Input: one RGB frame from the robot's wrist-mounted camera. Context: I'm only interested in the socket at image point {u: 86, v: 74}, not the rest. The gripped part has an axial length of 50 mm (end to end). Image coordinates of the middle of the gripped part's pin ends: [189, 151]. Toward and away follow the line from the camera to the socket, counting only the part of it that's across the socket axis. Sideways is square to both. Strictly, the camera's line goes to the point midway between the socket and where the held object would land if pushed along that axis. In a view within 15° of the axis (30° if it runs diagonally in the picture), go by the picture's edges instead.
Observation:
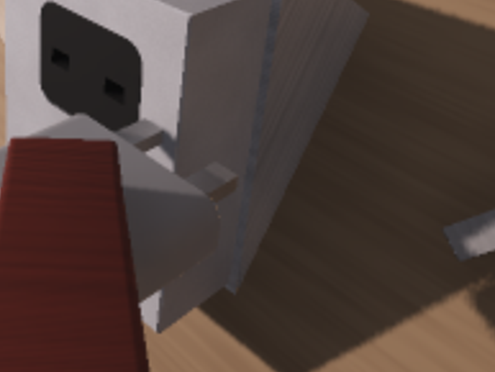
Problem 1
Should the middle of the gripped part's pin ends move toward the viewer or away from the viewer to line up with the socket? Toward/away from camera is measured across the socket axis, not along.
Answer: Away
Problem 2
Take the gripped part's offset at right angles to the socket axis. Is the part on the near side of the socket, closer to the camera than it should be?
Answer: Yes
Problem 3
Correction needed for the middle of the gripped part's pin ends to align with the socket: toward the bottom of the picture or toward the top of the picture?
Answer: Up
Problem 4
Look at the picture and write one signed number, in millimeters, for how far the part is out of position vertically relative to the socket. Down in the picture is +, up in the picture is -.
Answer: +27.7 mm
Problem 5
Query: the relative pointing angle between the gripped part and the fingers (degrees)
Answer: 49°
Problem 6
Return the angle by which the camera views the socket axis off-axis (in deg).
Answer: 54°
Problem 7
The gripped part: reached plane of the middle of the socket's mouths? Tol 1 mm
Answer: Yes
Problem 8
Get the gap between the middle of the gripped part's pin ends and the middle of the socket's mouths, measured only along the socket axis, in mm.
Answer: 0.1 mm
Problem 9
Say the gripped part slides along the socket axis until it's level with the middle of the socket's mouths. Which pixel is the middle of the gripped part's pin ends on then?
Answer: [189, 151]
